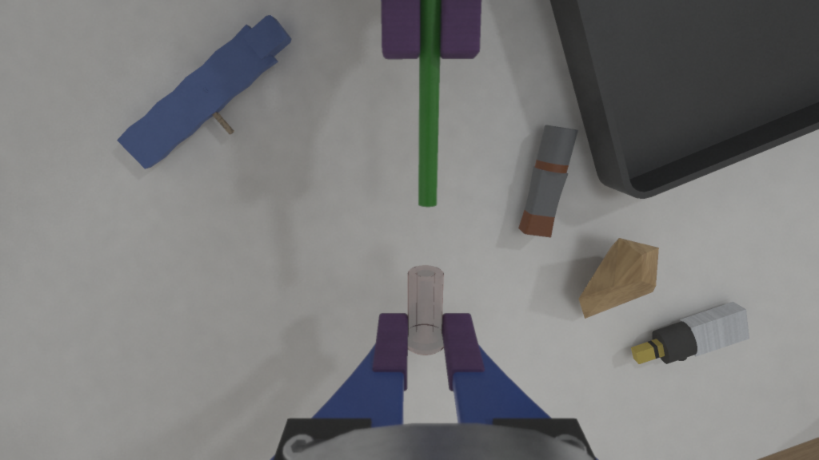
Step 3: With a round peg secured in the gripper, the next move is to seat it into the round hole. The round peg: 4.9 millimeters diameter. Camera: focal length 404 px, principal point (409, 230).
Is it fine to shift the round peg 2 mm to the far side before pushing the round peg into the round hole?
Yes. It's already straight, so go ahead.
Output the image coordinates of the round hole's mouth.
(425, 272)
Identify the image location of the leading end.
(427, 204)
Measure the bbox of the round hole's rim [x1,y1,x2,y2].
[416, 268, 434, 275]
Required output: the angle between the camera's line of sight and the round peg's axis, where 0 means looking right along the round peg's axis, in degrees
74.6 deg
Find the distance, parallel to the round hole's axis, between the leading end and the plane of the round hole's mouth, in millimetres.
20 mm
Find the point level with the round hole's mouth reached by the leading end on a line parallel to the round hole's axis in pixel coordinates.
(426, 274)
